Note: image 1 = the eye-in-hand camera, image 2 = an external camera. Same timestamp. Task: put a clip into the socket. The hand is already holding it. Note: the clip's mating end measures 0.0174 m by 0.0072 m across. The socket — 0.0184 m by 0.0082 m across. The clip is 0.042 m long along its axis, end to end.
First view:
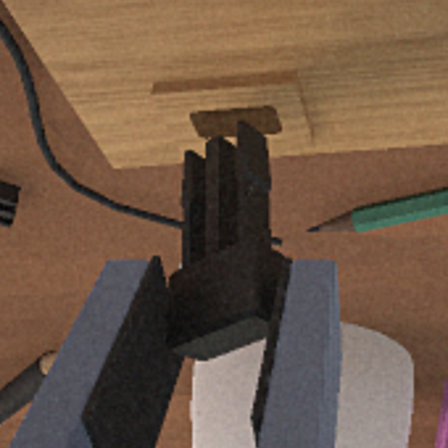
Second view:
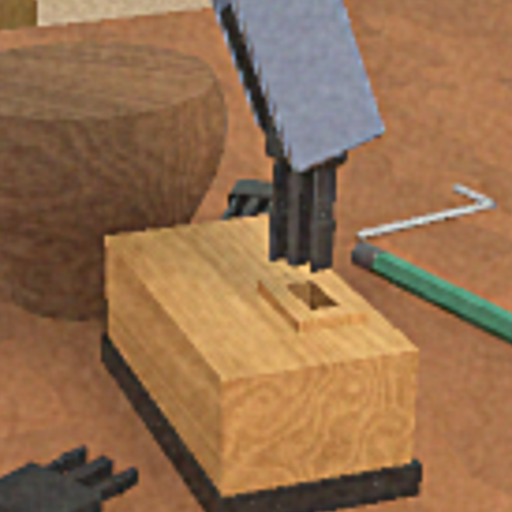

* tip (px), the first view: (225, 145)
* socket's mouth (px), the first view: (236, 122)
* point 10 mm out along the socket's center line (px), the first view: (231, 159)
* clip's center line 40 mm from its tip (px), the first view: (226, 327)
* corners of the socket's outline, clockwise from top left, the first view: (186, 112), (274, 105), (284, 133), (200, 139)
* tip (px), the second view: (300, 264)
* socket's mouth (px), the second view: (311, 295)
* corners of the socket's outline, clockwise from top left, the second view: (284, 284), (312, 280), (339, 306), (310, 310)
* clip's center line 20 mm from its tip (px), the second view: (304, 188)
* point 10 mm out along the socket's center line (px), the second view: (312, 259)
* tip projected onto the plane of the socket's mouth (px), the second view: (299, 297)
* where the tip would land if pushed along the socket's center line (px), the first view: (230, 110)
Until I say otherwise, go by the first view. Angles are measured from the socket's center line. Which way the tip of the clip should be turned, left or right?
It should be turned to the right.
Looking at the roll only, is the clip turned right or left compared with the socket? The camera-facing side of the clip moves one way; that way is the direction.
left
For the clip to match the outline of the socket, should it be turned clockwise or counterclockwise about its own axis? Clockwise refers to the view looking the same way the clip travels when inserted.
clockwise
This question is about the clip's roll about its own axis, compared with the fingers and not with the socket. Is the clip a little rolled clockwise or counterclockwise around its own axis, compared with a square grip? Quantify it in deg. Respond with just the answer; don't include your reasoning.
counterclockwise, 32 deg
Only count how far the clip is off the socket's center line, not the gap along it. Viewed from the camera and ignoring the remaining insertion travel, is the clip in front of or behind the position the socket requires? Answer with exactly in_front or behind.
in_front
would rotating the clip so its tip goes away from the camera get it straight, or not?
yes
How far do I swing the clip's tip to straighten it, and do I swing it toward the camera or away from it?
2°, away from the camera
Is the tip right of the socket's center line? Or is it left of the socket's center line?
left
